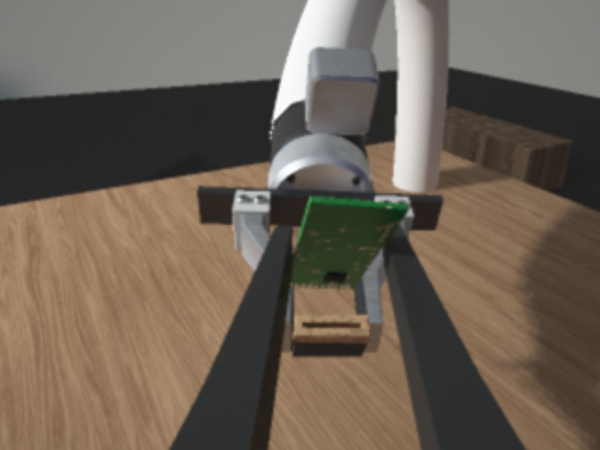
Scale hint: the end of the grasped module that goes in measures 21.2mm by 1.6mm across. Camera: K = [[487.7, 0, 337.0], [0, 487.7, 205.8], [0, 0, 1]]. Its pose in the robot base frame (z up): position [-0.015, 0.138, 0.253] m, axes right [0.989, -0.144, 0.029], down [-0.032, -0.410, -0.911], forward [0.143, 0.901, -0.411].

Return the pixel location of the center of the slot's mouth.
[332, 325]

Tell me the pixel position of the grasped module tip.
[319, 286]

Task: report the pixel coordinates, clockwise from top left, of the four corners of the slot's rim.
[302, 322], [361, 322], [361, 327], [302, 327]

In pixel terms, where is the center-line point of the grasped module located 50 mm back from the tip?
[352, 220]

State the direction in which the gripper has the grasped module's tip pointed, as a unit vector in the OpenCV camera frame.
[-0.18, 0.44, 0.88]

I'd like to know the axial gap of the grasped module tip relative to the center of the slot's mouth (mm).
30.1 mm

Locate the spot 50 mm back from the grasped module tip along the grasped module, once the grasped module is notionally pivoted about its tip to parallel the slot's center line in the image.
[334, 191]

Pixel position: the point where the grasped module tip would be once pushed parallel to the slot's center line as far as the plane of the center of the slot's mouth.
[314, 322]

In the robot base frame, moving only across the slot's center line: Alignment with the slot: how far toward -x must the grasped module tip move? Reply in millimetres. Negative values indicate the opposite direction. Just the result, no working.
-6.6

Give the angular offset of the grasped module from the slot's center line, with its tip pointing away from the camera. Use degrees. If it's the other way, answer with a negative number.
8

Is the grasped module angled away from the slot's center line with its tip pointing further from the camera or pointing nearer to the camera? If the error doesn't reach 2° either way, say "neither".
Further

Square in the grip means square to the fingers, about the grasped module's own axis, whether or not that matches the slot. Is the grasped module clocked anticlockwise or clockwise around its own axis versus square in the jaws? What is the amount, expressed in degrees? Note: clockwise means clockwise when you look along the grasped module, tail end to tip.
Clockwise, 1°

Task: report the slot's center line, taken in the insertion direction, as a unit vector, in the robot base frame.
[0.00, 0.51, -0.86]

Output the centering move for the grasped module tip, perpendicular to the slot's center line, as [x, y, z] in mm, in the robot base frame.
[6.6, -1.3, -0.8]

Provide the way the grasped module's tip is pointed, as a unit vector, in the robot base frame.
[-0.06, 0.64, -0.77]

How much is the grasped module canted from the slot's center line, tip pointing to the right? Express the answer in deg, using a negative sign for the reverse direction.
-6

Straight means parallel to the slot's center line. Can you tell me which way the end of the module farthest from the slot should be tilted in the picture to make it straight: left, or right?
Left

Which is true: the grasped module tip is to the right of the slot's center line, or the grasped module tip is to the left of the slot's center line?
Left

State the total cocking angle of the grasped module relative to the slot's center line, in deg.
10°
